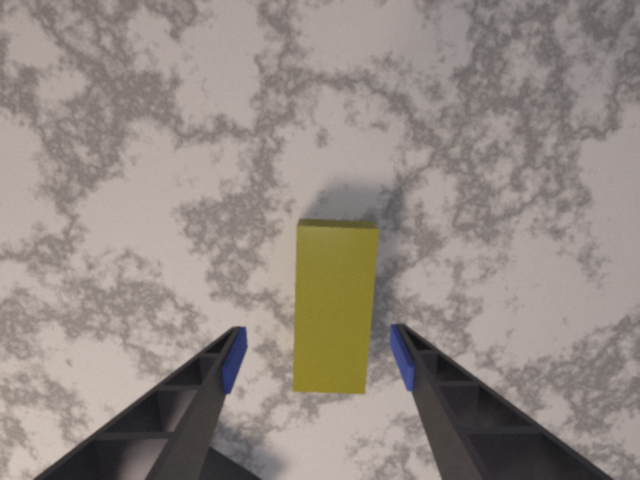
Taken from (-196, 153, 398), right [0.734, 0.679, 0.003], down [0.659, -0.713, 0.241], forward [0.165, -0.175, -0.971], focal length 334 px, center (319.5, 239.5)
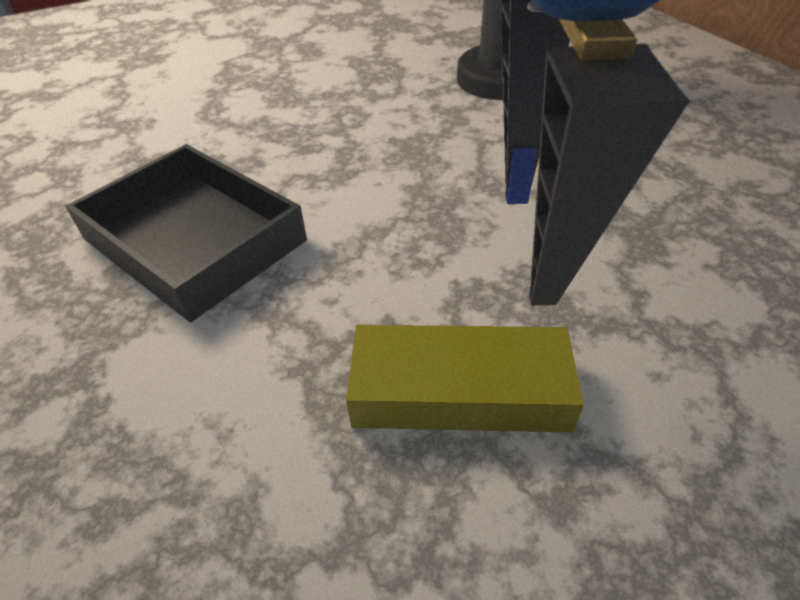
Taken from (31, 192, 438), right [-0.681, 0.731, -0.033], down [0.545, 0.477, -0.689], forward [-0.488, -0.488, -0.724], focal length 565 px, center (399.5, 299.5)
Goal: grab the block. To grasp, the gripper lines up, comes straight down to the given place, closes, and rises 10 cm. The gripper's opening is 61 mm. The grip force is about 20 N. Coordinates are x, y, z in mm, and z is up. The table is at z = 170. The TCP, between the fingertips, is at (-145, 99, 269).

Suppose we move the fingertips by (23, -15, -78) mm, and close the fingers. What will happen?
It's held firmly, and lifts cleanly.

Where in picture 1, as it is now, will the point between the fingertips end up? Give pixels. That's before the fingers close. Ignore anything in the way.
(329, 311)

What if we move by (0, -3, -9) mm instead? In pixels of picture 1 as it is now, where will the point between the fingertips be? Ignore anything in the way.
(313, 330)

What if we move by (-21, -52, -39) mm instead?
(228, 338)

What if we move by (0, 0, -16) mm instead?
(318, 318)

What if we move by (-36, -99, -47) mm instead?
(162, 368)

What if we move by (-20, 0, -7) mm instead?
(285, 299)

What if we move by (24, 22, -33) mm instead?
(381, 302)

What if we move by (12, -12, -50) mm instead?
(320, 318)
